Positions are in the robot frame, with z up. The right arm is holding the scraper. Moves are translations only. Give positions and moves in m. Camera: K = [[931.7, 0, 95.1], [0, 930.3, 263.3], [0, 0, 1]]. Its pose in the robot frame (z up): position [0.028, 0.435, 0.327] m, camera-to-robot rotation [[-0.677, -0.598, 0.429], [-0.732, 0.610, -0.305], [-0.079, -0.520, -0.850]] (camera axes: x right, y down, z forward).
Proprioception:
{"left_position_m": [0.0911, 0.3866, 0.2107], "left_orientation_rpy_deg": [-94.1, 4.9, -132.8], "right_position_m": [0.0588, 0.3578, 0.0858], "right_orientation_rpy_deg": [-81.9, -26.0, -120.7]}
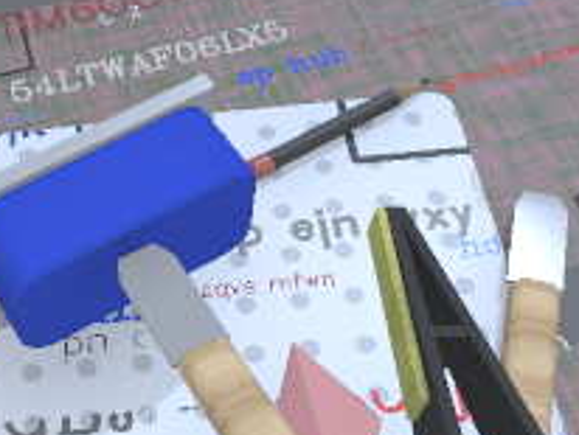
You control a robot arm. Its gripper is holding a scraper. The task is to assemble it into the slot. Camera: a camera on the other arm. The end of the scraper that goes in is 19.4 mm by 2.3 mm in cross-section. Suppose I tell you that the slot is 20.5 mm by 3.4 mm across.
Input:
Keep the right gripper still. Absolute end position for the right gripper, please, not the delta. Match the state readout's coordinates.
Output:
[0.0588, 0.3578, 0.0858]
